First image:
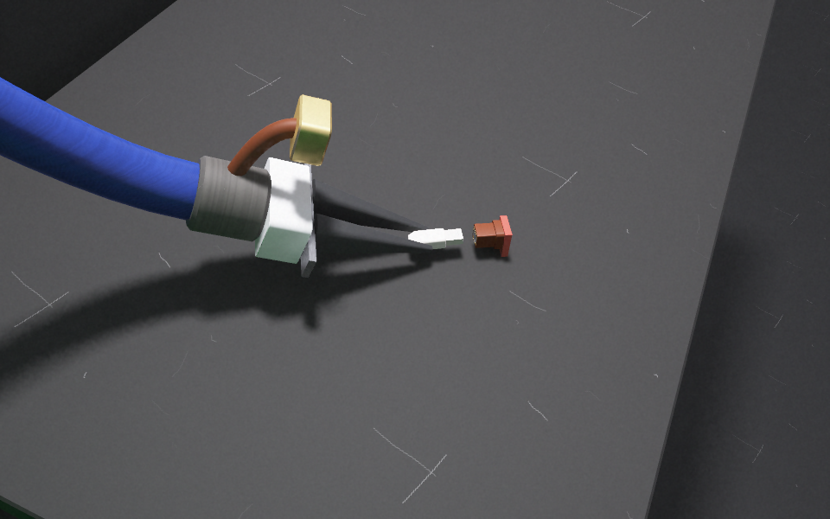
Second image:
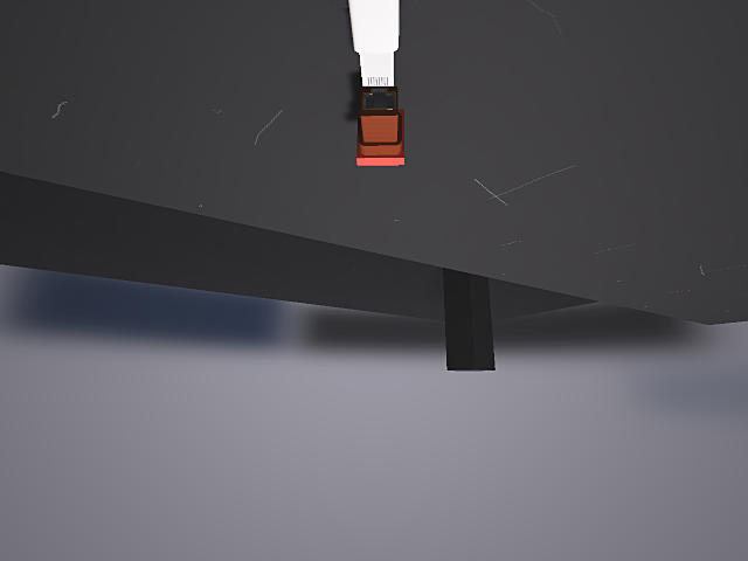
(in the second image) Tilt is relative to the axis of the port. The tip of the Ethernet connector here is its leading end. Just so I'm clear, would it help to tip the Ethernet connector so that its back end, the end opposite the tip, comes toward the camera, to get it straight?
Yes
